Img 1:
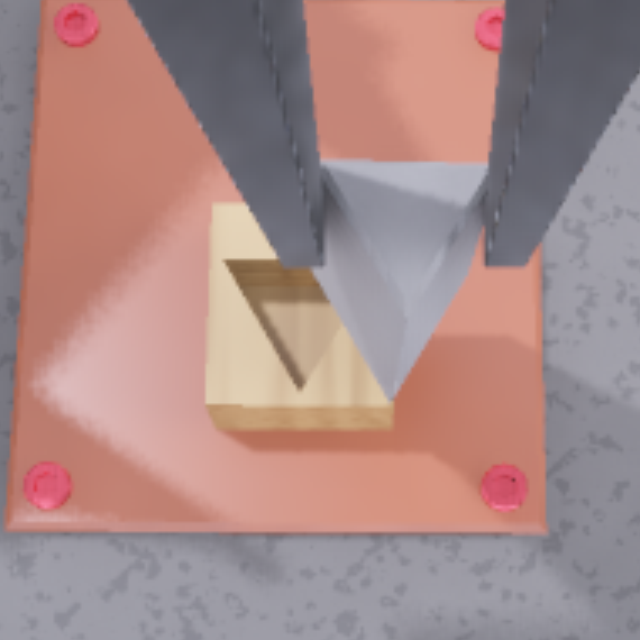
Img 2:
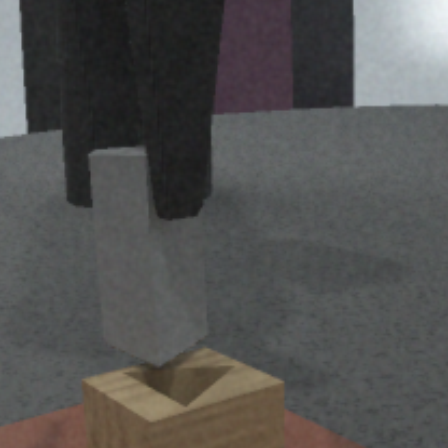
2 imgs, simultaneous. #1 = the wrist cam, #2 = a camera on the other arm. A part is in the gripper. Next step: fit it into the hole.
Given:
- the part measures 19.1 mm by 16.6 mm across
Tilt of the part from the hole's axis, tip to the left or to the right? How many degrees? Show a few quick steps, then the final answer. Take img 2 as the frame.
Tip at [157, 351]
30 mm back along its center line: [145, 182]
If it were straight, that would be at [149, 182]
The difference has a component of 3.3 px to the left
At about 5.93 px/mm, that's 3.3 / 5.93 = 0.6 mm
Its top leans asin(0.6 / 30) = 1° that way, so its tip points to the right
Final answer: 1° right

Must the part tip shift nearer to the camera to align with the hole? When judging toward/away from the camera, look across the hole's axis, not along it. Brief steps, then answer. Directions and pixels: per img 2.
Img 2: tip at [157, 351], hole at [181, 380]
Img 1: tip at [390, 317], hole at [301, 303]
Let g be the gap along the axis, d the offset away from img 2's camera, and s the offset to the right in img 2
s ≈ -3.8 mm
In img 2 it looks 5.3 mm out along the axis: 0.93 g + 0.36 d + 0.01 s = 5.3
In img 1 it looks 10.4 mm across the axis (right is positive): 0.76 d - 0.65 s = 10.4
Solving: g = 1.7 mm, d = 10.4 mm
Final answer: Yes
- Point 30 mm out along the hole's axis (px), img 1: [288, 215]
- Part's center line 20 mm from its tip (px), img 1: [398, 263]
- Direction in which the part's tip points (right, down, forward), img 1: [-0.06, 0.26, 0.96]
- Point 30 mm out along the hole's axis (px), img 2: [173, 201]
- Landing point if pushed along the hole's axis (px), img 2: [158, 360]
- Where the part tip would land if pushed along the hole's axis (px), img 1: [389, 321]
